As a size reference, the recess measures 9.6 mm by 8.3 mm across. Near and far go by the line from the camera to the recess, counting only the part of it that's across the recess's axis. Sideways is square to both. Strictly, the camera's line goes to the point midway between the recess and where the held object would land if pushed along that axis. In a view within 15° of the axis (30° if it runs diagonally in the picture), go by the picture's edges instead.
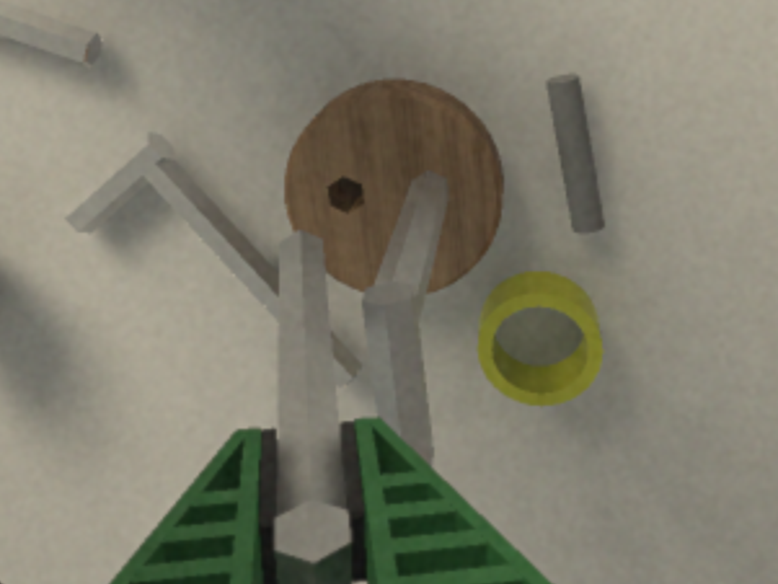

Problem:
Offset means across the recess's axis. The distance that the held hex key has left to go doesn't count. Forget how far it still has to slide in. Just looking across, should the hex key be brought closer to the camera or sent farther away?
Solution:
farther away

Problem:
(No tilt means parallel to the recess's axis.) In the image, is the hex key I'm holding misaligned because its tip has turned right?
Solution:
No

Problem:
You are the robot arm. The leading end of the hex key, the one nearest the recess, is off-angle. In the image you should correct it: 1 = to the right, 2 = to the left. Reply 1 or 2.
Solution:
1

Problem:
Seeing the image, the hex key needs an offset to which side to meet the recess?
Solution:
The right

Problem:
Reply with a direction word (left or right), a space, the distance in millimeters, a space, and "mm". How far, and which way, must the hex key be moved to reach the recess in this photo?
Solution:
right 2 mm

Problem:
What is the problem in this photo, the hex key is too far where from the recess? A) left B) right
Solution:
A
